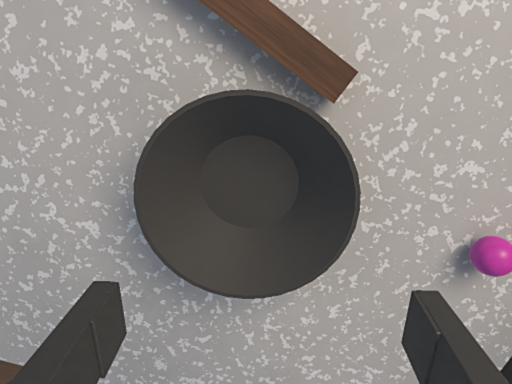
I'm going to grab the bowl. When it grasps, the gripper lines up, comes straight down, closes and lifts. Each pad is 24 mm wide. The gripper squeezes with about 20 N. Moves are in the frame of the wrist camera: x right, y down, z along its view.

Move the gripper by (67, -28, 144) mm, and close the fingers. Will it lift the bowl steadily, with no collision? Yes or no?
No

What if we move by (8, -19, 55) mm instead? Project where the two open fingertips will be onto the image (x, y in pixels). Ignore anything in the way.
(176, 237) and (376, 243)

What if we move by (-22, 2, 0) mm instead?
(64, 314) and (345, 323)

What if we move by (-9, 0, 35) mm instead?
(132, 284) and (356, 290)

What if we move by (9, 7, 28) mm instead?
(165, 303) and (399, 310)
